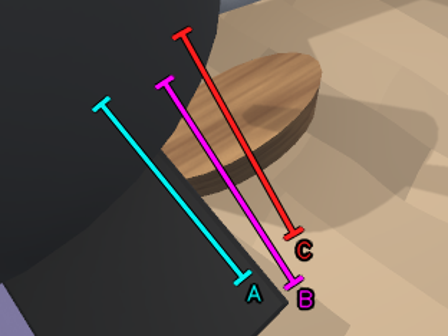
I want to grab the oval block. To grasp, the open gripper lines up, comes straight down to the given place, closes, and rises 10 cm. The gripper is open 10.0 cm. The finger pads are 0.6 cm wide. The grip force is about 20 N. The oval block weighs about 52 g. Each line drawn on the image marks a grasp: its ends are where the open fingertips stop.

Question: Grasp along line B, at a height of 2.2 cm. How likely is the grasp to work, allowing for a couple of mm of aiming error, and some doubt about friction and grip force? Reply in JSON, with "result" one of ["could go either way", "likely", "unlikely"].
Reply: {"result": "likely"}
